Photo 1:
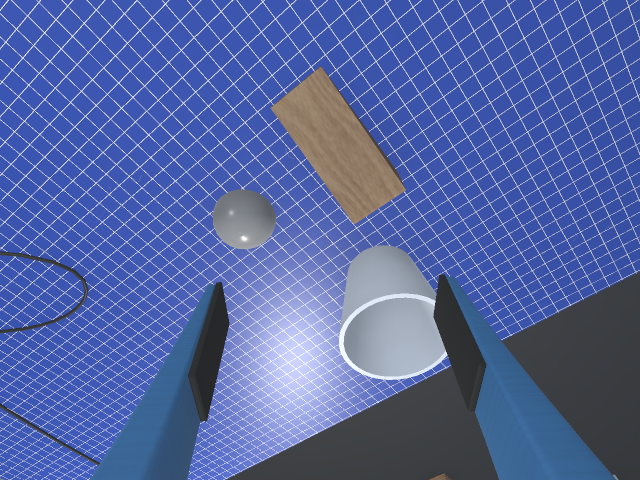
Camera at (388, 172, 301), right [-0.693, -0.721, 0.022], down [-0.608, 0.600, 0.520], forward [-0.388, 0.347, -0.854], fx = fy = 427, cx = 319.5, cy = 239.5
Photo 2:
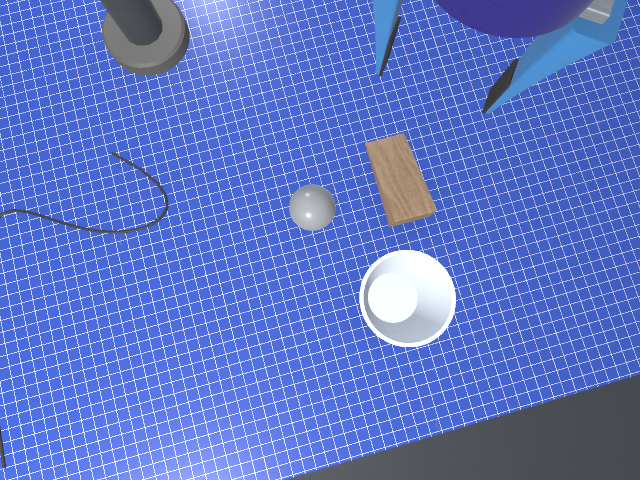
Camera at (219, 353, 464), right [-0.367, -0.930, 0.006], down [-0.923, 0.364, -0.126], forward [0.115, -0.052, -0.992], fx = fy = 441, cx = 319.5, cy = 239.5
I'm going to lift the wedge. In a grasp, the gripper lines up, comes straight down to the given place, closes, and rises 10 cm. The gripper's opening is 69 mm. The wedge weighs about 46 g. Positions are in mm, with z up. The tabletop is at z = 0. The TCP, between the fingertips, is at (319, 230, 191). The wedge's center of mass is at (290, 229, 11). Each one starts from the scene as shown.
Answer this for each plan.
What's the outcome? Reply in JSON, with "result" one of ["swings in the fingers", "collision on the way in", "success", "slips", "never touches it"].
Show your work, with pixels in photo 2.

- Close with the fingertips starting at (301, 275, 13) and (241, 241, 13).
Open fingertips: (357, 194) and (409, 235)
Their height above the table: 13 mm
Way in: clear.
The fingers overlap it by 20 mm from their tips.
They meet a corner or a slope.
That's too steep for friction to hold.
Answer: {"result": "slips"}

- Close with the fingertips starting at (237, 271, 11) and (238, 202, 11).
Open fingertips: (384, 250) and (444, 224)
Their height above the table: 11 mm
Way in: a finger hits the cup at (399, 251).
Answer: {"result": "collision on the way in"}

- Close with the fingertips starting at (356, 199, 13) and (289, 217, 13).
Open fingertips: (403, 122) and (412, 185)
Their height above the table: 13 mm
Way in: a finger hits the wedge at (421, 185).
Answer: {"result": "collision on the way in"}

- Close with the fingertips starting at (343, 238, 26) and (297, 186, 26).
Open fingertips: (376, 141) and (440, 164)
Their height above the table: 26 mm
Way in: clear.
Between the pads: nothing. They close 9 mm short of it.
Answer: {"result": "never touches it"}

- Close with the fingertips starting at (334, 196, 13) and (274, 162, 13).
Open fingertips: (414, 139) and (467, 179)
Their height above the table: 13 mm
Way in: clear.
Between the pads: nothing. They close 4 mm short of it.
Answer: {"result": "never touches it"}

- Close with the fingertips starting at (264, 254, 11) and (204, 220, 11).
Open fingertips: (389, 219) and (442, 261)
Their height above the table: 11 mm
Way in: a finger hits the wedge at (392, 215).
Answer: {"result": "collision on the way in"}
